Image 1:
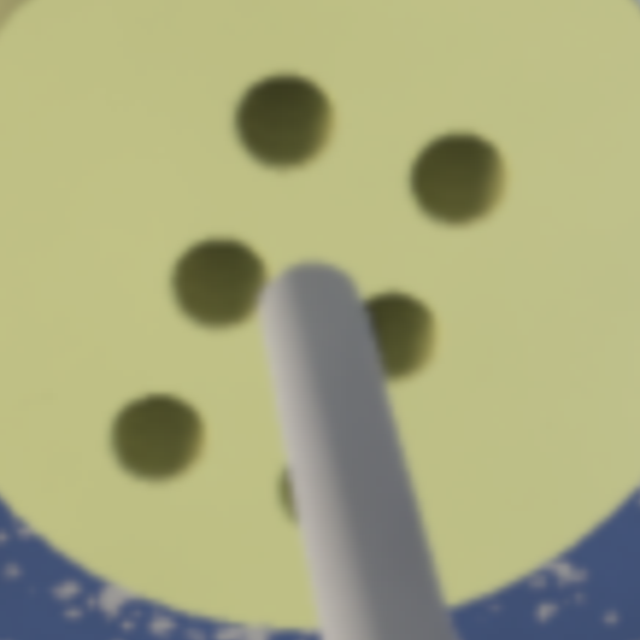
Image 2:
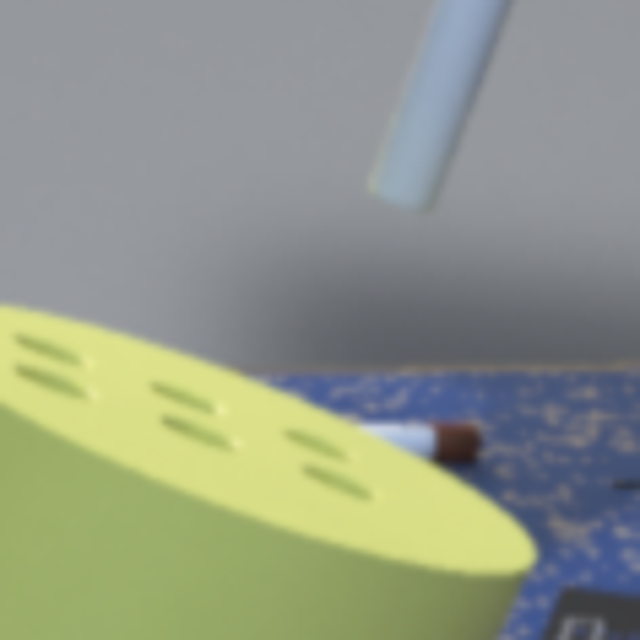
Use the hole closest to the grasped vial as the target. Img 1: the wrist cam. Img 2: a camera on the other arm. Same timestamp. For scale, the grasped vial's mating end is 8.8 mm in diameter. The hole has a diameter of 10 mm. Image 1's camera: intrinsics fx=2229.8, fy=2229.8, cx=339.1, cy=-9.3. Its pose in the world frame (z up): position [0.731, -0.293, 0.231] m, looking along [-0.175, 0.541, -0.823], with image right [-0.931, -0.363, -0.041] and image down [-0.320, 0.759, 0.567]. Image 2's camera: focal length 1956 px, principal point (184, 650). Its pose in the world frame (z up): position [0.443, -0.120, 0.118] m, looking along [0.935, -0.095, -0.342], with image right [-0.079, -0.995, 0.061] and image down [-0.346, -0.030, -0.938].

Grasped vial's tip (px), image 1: (309, 301)
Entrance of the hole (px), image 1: (285, 121)
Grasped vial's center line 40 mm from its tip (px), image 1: (380, 600)
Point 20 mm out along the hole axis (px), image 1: (295, 203)
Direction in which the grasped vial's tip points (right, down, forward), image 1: [-0.13, -0.39, 0.91]
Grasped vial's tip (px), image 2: (399, 202)
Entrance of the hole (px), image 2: (320, 445)
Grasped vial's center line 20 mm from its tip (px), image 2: (457, 46)
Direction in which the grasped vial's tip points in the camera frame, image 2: [-0.31, 0.87, 0.39]
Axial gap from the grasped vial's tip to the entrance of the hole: 33.2 mm
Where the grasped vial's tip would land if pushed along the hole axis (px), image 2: (301, 441)
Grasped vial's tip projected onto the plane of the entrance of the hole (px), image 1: (290, 152)
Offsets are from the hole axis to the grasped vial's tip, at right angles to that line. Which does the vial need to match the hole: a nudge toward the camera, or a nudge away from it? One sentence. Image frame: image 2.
It needs a nudge away from the camera.
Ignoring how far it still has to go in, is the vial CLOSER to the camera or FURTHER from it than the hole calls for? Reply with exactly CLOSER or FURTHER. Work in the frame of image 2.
CLOSER
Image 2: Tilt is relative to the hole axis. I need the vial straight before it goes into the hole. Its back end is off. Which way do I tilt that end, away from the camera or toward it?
Away from the camera.
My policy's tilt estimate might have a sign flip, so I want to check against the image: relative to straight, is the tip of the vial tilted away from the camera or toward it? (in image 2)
The tip is tilted away from the camera.
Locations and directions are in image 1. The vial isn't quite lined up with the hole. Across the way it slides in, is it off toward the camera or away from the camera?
away
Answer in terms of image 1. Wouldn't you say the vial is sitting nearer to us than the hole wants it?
No
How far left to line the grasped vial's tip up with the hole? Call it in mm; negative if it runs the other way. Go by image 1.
+0.2
